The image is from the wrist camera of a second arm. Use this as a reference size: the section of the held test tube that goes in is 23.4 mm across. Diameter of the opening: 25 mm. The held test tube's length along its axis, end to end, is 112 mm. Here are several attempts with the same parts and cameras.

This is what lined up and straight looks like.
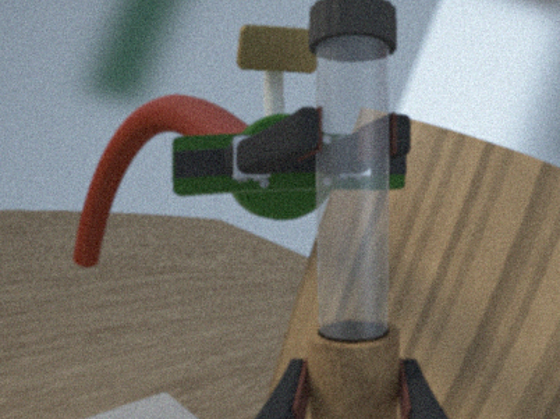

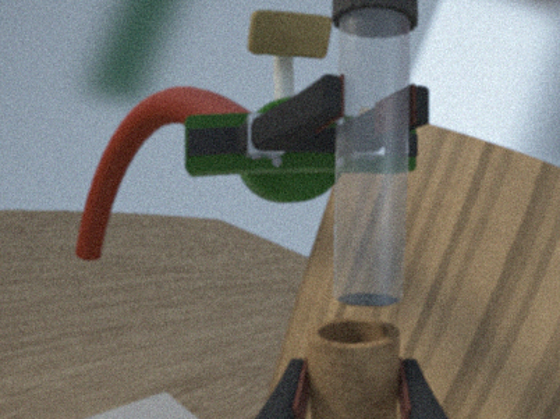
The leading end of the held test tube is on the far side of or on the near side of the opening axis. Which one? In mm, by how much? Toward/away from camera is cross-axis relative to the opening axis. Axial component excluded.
1.1 mm to the far side
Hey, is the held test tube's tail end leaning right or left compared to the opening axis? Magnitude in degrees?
1° right
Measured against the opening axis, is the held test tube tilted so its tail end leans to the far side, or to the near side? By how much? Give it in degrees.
0°

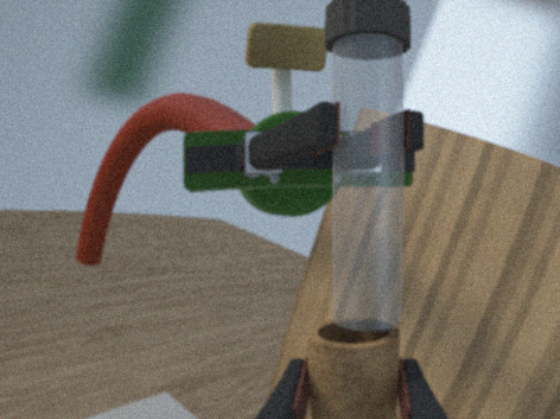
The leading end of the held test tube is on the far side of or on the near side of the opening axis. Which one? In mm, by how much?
2.8 mm to the far side
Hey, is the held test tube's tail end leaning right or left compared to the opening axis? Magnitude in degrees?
0°
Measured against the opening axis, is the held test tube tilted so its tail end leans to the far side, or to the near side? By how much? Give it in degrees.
0°

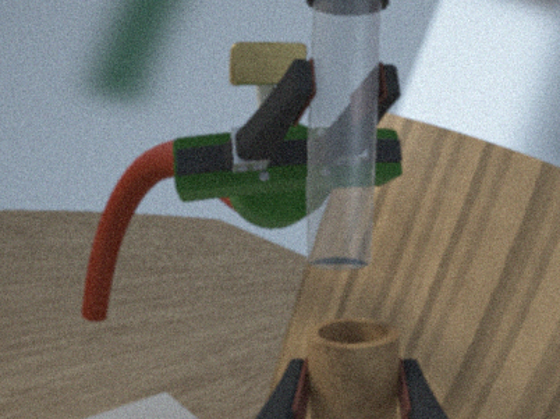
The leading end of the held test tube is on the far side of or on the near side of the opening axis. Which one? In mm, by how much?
14.1 mm to the far side
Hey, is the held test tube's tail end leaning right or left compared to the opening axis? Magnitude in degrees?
2° right
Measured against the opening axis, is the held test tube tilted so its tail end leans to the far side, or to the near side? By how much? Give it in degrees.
6° to the near side

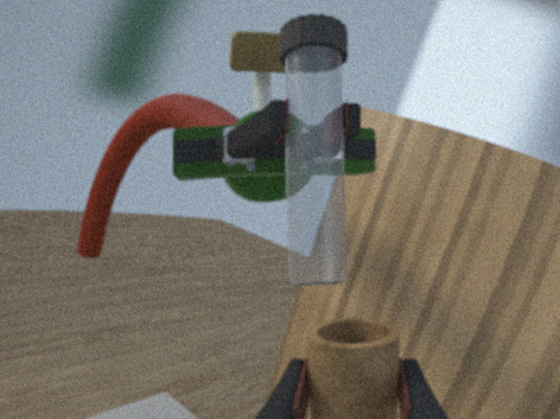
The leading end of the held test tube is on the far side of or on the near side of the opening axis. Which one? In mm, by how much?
25.4 mm to the far side
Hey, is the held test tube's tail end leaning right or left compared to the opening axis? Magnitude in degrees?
1° left
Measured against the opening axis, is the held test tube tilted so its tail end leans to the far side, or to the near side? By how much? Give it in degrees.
8° to the far side

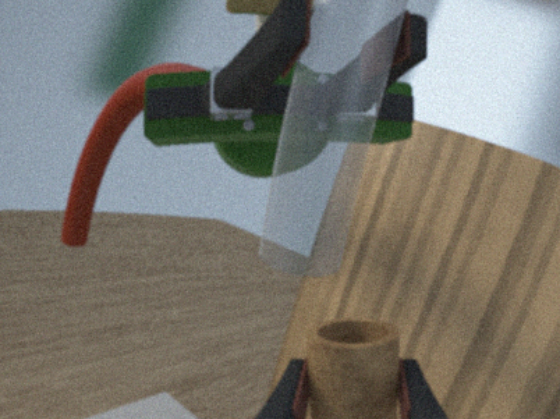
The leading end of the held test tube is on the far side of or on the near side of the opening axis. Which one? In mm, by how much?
17.9 mm to the near side
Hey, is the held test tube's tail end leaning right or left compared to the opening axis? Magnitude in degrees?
13° right
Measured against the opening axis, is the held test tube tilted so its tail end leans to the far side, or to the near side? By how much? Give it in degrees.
11° to the near side

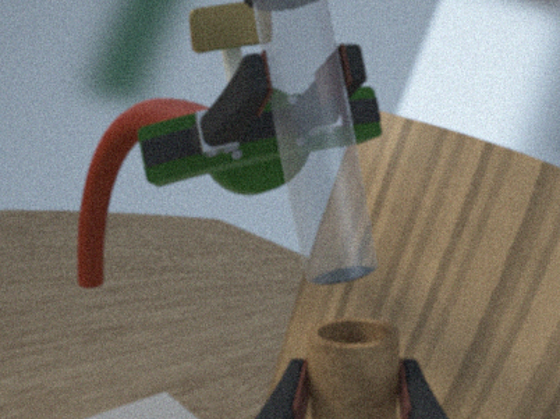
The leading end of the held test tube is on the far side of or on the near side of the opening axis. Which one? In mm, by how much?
4.0 mm to the near side
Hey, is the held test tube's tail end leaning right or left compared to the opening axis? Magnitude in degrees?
10° left
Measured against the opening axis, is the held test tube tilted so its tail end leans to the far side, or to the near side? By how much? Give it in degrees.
3° to the near side

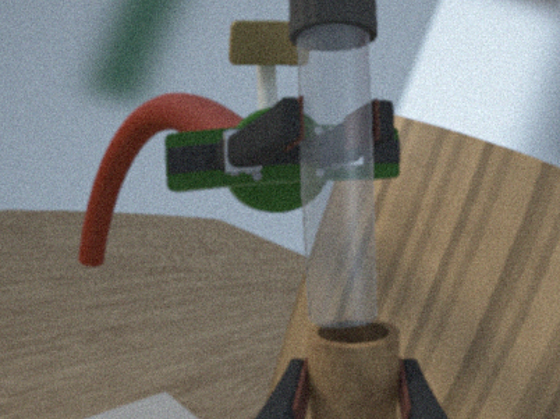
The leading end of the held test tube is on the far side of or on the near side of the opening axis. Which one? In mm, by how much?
0.8 mm to the far side
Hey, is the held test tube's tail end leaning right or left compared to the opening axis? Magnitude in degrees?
2° left
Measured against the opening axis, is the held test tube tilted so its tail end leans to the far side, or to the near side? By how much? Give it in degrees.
1° to the near side
